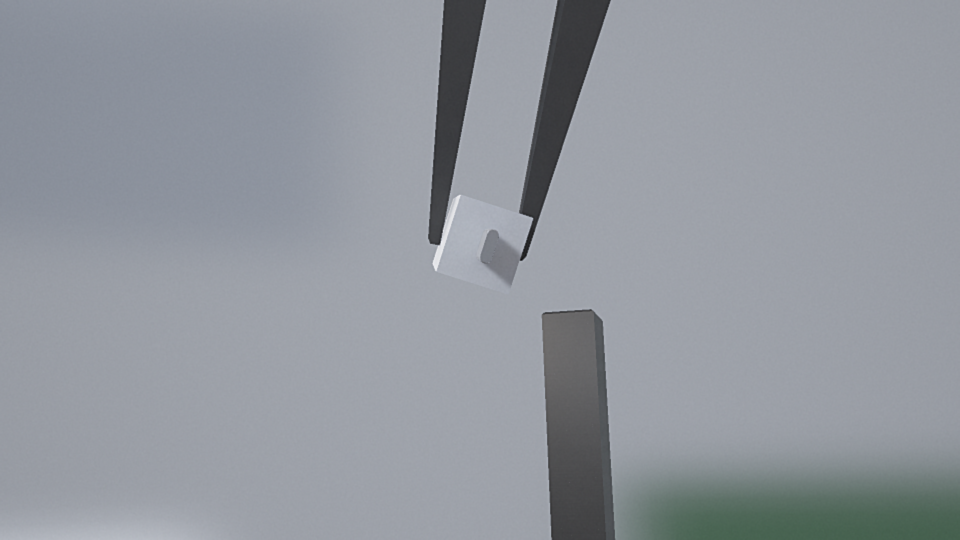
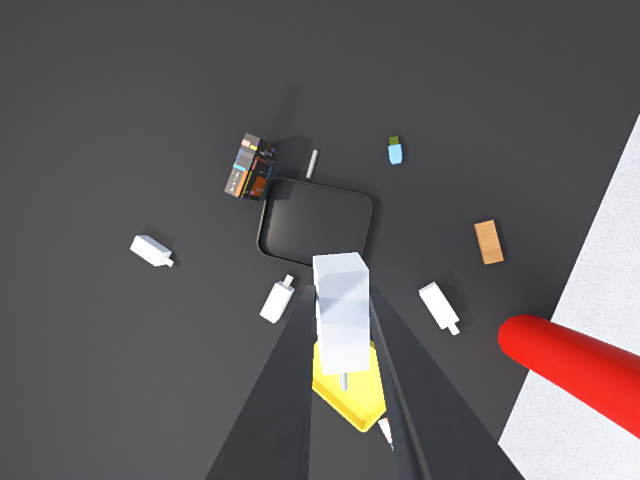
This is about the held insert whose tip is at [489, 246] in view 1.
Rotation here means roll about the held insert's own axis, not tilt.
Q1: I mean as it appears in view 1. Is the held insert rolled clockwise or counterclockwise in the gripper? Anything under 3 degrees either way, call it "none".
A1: clockwise

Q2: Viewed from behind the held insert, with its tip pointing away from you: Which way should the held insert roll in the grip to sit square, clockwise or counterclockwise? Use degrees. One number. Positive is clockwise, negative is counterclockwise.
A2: 7

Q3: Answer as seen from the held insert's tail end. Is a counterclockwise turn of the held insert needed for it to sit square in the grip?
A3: no
